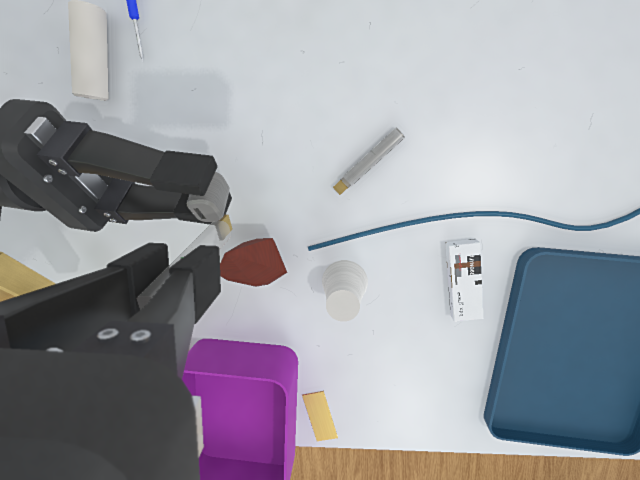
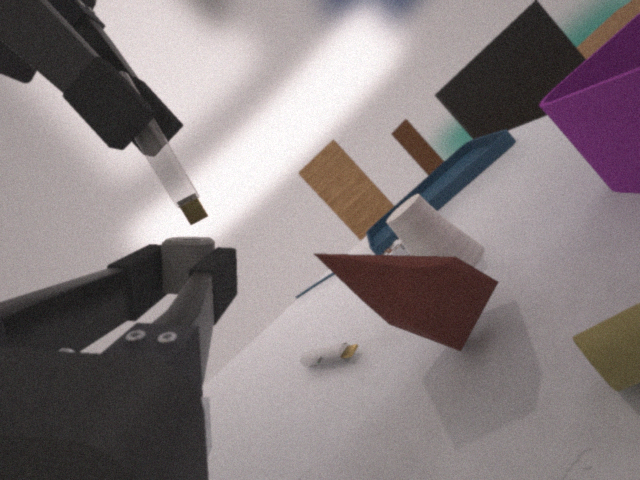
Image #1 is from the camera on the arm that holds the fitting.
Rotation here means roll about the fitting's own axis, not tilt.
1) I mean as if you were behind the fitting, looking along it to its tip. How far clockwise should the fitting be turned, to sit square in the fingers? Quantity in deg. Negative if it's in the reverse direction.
9
